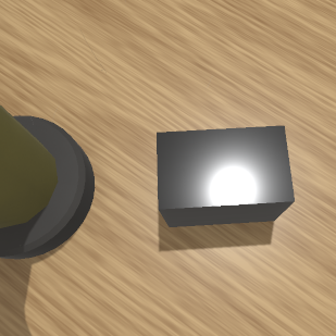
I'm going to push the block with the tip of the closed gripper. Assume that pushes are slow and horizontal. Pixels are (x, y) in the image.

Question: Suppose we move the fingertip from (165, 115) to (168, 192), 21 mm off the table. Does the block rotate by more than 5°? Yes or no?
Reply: Yes

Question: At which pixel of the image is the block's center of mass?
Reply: (221, 181)

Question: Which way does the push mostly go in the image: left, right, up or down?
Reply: down
